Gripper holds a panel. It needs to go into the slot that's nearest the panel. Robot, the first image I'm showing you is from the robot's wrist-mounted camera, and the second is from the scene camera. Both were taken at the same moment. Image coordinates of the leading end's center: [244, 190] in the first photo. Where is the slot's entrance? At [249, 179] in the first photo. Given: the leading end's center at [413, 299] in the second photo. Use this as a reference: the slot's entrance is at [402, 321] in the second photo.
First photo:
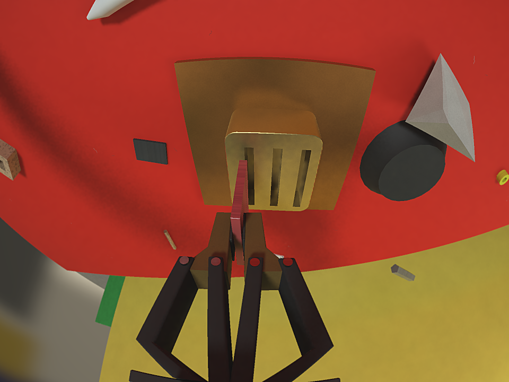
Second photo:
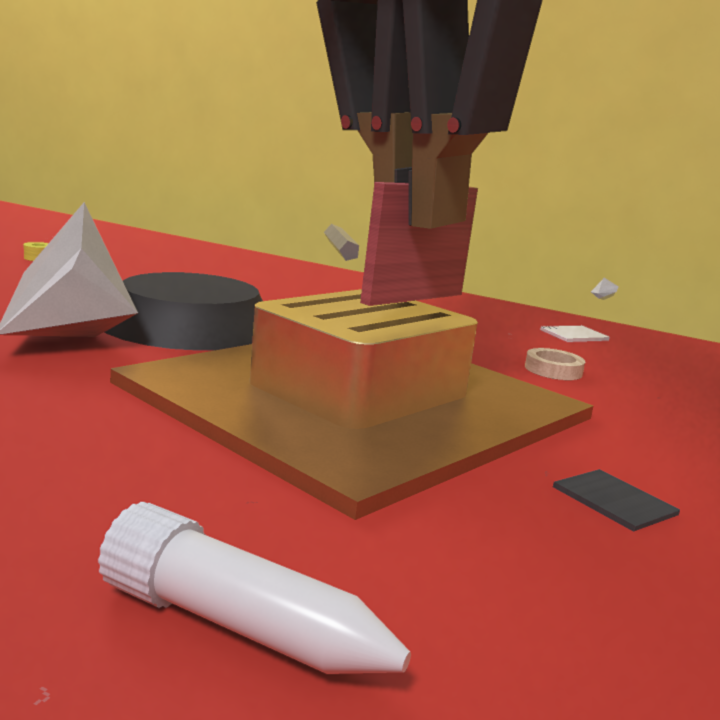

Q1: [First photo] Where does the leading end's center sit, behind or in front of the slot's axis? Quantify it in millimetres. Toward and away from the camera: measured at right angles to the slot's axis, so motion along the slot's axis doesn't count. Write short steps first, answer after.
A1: The first photo: leading end at [244, 190], slot at [249, 179]
The second photo: leading end at [413, 299], slot at [402, 321]
Let g be the gap along the axis, d the offset away from the first photo's camera, and s the offset to the right in the first photo
s ≈ -2.7 mm
In the first photo it looks 7.7 mm out along the axis: 0.71 g + 0.71 d + 0.01 s = 7.7
In the second photo it looks 8.9 mm out along the axis: 0.97 g + 0.17 d + 0.17 s = 8.9
Solving: g = 9.4 mm, d = 1.5 mm
=> behind, 1.5 mm
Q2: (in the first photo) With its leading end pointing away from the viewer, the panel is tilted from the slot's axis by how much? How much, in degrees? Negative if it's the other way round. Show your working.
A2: If it were straight, the panel would be seen about 48° from end-on
It's seen about 48° from end-on
Its back end leans 48 - 48 = 0°
=> 0
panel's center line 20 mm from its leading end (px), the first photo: [241, 214]
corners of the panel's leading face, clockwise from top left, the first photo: [239, 159], [247, 160], [248, 214], [242, 214]
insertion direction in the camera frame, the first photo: [0.07, -0.73, 0.68]
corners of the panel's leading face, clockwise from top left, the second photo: [360, 303], [452, 292], [461, 295], [369, 306]
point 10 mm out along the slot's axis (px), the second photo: [406, 295]
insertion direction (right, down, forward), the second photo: [-0.11, 0.95, 0.30]
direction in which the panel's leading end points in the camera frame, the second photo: [-0.12, 0.95, 0.28]
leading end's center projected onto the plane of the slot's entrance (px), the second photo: [410, 322]
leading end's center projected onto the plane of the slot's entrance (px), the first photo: [245, 180]
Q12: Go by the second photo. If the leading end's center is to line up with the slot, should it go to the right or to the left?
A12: left
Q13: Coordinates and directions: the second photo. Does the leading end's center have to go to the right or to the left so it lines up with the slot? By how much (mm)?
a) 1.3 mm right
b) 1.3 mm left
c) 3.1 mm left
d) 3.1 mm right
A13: c
